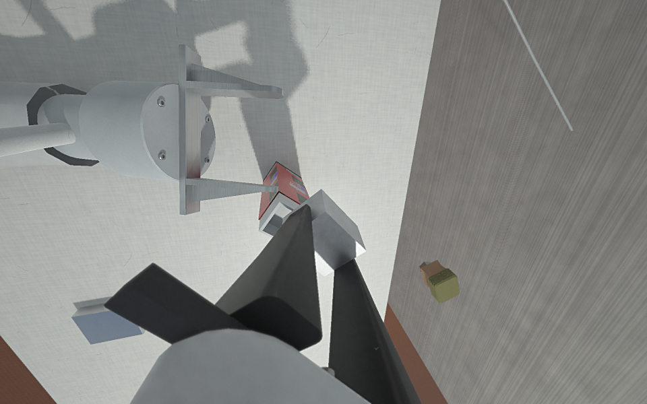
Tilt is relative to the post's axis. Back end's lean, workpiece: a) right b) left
b

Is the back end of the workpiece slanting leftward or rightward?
It slants leftward.

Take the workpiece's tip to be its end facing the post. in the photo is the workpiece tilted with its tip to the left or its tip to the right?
right

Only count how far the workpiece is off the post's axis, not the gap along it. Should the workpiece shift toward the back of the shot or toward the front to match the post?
Toward the back

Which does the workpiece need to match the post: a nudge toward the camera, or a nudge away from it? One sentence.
It needs a nudge away from the camera.

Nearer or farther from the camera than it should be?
nearer

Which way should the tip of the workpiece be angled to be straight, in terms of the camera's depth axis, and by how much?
Away from the camera, 8°

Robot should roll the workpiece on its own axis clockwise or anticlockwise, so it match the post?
anticlockwise

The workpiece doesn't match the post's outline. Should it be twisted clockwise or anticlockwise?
anticlockwise

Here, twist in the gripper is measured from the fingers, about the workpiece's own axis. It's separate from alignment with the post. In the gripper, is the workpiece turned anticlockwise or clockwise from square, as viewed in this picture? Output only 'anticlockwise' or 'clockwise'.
anticlockwise

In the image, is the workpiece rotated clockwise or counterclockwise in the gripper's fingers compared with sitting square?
counterclockwise

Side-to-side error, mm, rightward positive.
23 mm

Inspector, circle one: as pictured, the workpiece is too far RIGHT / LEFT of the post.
Right
